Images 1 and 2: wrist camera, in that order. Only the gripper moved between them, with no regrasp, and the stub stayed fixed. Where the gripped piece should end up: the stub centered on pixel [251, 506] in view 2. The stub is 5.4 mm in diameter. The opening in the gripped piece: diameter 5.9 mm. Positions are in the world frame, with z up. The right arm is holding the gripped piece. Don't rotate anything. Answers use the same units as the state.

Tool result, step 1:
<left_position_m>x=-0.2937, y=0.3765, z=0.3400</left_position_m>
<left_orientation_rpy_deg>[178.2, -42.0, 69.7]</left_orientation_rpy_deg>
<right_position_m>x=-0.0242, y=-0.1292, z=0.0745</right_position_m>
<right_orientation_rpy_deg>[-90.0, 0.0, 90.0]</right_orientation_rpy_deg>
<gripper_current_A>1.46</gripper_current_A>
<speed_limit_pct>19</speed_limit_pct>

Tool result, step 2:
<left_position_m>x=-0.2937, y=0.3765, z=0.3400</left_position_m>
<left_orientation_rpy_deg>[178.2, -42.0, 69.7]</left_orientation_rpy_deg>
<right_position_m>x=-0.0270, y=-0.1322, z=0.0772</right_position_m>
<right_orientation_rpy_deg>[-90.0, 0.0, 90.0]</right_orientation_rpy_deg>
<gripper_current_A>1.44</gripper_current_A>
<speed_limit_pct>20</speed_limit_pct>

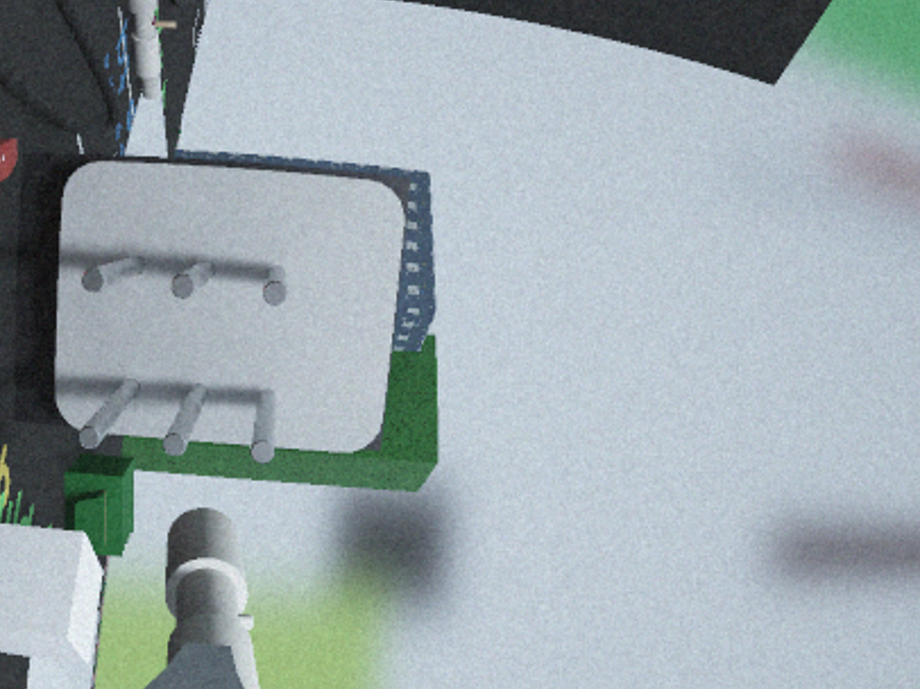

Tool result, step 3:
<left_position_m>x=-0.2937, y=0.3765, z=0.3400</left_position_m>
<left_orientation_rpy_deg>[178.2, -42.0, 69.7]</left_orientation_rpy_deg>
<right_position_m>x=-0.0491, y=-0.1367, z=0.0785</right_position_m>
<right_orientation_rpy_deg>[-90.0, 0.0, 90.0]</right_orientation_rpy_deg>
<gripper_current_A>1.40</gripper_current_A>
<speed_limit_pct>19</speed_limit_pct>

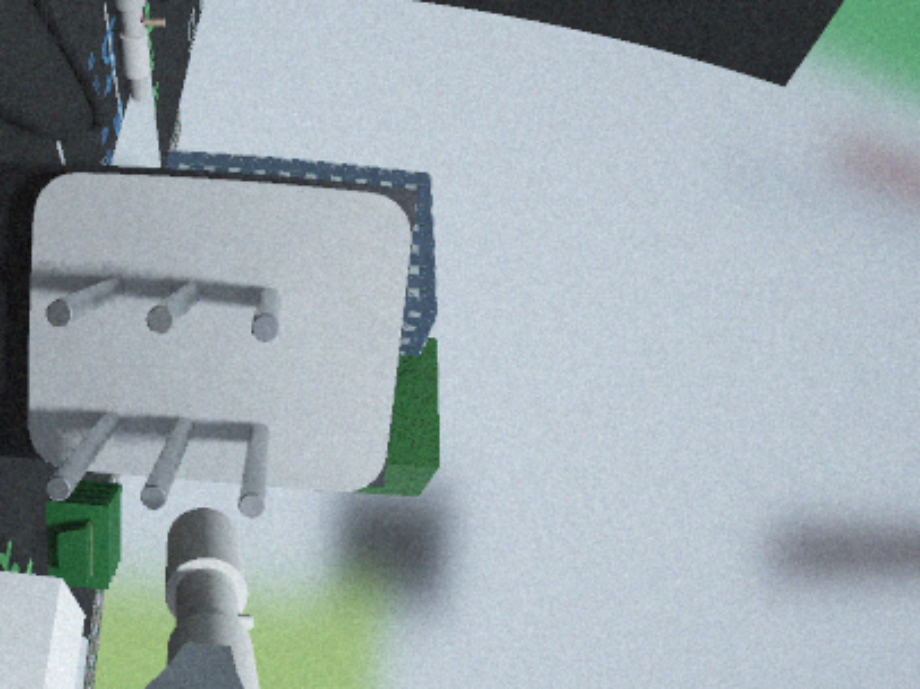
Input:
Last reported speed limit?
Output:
19%
